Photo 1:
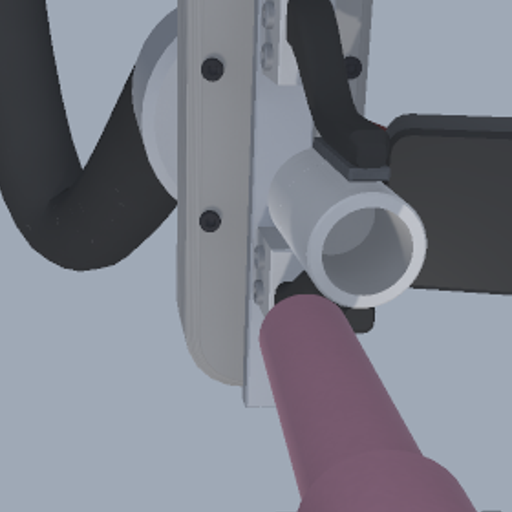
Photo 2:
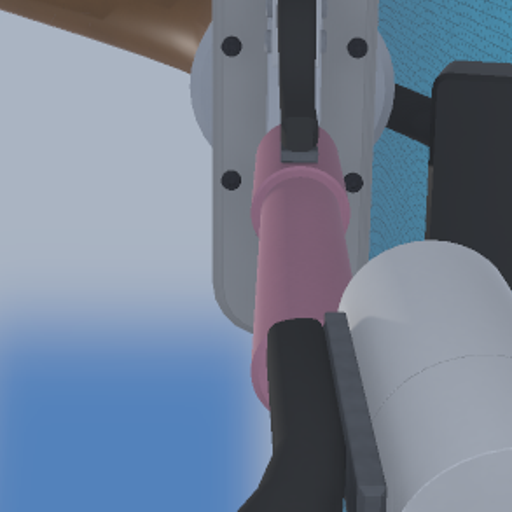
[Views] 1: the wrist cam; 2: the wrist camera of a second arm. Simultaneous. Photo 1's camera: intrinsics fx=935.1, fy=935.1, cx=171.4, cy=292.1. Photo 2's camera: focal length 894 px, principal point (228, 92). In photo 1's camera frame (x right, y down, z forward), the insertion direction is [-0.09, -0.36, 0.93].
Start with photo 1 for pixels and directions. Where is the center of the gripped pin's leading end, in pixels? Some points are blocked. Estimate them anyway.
(303, 334)
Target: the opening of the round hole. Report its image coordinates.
(367, 252)
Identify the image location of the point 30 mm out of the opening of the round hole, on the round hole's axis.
(439, 332)
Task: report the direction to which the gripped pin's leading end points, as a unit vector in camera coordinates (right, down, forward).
[-0.01, -0.30, 0.95]
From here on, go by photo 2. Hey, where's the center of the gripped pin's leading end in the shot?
(310, 377)
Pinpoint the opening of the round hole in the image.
(424, 317)
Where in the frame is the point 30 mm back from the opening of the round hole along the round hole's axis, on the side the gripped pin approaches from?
(378, 199)
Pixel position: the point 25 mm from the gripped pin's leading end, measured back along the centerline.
(304, 283)
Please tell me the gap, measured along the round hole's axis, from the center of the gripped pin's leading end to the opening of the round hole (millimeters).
4 mm
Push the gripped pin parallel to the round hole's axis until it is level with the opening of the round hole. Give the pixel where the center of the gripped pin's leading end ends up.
(313, 400)
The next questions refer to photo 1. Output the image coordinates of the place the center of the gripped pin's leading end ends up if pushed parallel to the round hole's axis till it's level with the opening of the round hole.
(297, 324)
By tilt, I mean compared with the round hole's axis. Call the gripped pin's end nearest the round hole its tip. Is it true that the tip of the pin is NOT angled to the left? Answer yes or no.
yes
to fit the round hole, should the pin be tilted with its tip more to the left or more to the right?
left
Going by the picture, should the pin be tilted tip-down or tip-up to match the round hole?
tip-up
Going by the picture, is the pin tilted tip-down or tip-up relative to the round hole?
tip-down
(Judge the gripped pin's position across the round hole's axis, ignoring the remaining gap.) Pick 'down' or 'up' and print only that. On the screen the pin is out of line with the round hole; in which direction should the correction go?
up
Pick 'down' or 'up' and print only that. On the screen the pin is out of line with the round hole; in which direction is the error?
down
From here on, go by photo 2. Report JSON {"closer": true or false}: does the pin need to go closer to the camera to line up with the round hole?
{"closer": true}
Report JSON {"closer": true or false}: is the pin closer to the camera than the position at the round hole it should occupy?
{"closer": false}
